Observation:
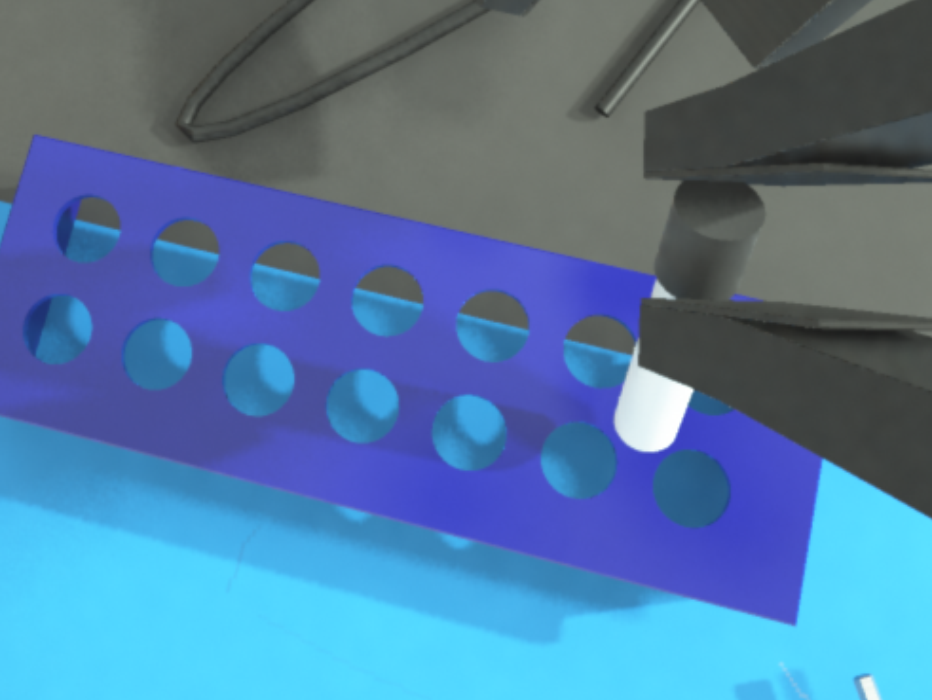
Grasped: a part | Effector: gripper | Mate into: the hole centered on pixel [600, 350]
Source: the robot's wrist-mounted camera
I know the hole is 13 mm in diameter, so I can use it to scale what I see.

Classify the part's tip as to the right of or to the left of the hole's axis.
Right

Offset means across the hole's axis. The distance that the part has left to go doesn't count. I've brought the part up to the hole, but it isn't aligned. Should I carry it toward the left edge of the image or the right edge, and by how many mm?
The left edge, 5 mm

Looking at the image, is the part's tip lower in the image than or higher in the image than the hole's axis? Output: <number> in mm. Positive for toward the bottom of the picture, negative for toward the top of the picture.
14

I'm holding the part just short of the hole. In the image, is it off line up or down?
down

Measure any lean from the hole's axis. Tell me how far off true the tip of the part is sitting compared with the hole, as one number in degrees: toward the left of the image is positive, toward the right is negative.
5°

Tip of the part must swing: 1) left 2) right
2

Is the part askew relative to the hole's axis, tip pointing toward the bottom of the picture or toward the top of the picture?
Down

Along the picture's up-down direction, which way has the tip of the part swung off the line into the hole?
Downward
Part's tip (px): (643, 427)
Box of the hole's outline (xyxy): [563, 314, 638, 388]
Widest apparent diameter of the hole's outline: 77 px
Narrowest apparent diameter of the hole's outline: 73 px
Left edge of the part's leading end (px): (616, 426)
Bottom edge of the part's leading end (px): (648, 451)
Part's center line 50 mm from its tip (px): (710, 233)
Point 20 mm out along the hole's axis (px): (615, 338)
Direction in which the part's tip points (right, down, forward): [0.00, 0.69, 0.73]
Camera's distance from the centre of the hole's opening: 24.2 cm

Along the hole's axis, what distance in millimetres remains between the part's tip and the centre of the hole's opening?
Hard to tell from nearly end-on: roughly 8 to 33 mm. A look from the side would help.
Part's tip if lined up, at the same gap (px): (608, 344)
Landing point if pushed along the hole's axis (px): (634, 430)
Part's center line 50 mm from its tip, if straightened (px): (701, 409)
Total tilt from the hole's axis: 29 deg
